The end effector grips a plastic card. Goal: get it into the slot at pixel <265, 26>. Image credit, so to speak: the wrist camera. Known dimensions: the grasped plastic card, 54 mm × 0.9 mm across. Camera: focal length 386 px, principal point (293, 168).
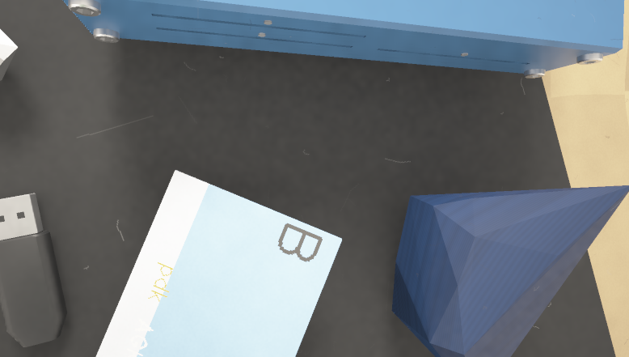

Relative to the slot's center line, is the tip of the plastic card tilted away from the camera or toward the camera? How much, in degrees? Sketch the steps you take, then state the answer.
If it were straight, the plastic card would be seen about 96° from end-on
It's seen about 94° from end-on
Its rear end leans 96 - 94 = 2° toward the camera, so its tip points away from the camera
=> away, 2 degrees

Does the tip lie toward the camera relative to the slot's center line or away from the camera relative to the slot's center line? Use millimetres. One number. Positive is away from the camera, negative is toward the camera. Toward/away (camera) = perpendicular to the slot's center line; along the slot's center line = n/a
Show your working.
Tip at (258, 204), slot at (265, 26)
Gap along the axis ≈ 47.0 mm
Pushed straight in, it lands at (261, 46)
Its miss has a component of 20.0 px away from the camera
Scale that way ≈ 1.17 px/mm
Offset = 20.0 / 1.17 = 17.1 mm
=> 17.1

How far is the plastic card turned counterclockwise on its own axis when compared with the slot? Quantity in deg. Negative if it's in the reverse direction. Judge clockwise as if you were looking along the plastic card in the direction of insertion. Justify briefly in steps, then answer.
Across its tip, its midline runs from (179, 171) to (337, 237)
Matched to the slot, that would run from (175, 171) to (333, 233)
So it's rolled about 14° counterclockwise
=> 14
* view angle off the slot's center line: 71 degrees
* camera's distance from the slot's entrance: 10.5 cm
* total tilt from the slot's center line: 21 degrees
